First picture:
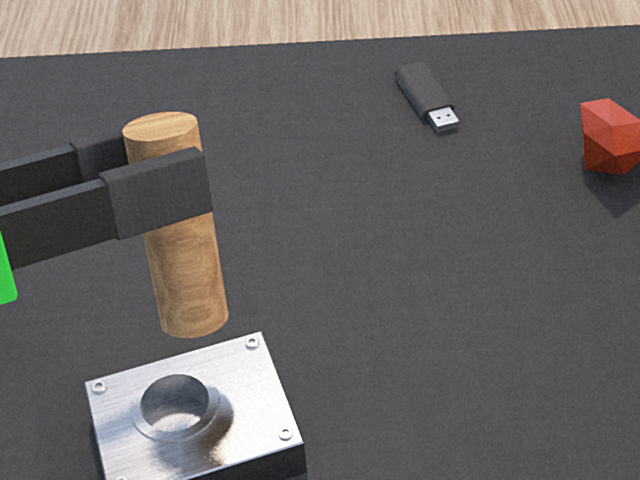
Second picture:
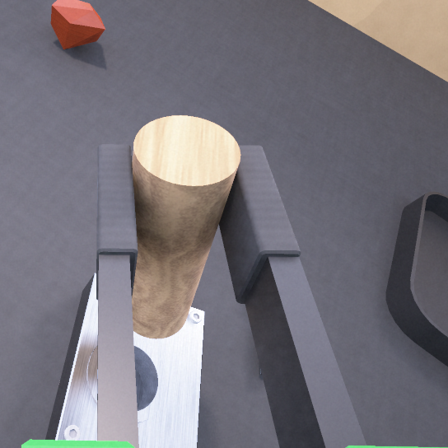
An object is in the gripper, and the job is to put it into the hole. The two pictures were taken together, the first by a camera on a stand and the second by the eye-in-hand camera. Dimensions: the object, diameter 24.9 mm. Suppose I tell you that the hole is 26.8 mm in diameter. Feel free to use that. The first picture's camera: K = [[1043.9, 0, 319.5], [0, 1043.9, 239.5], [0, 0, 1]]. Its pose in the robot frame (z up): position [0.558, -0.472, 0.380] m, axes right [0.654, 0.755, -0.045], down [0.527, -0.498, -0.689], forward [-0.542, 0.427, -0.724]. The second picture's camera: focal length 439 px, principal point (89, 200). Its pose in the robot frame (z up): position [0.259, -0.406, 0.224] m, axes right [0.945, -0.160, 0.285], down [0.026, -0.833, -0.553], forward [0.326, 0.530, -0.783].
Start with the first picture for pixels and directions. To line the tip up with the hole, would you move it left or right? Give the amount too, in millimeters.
Left, 14.2 mm
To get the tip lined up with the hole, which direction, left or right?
Left
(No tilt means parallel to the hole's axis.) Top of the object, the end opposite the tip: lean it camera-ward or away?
Camera-ward
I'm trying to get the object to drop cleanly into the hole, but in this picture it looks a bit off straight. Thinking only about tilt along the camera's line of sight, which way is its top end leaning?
Away from the camera
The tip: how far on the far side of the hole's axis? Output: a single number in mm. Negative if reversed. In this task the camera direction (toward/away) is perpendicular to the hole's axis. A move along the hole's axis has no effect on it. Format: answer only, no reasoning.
7.3
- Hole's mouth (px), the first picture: (174, 401)
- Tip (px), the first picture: (194, 319)
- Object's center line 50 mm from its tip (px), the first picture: (172, 197)
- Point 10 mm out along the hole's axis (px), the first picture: (170, 386)
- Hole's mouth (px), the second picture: (128, 376)
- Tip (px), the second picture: (153, 306)
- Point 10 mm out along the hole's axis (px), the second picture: (137, 370)
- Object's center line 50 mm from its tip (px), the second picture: (171, 219)
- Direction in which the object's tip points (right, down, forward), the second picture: [0.01, 0.67, 0.74]
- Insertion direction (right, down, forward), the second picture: [-0.29, 0.55, 0.78]
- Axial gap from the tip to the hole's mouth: 36.7 mm
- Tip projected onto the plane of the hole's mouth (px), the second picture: (119, 337)
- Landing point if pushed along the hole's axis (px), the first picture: (207, 378)
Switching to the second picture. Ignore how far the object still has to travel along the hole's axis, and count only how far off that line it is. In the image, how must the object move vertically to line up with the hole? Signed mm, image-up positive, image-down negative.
-15.7 mm
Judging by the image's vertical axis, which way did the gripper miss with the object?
Up
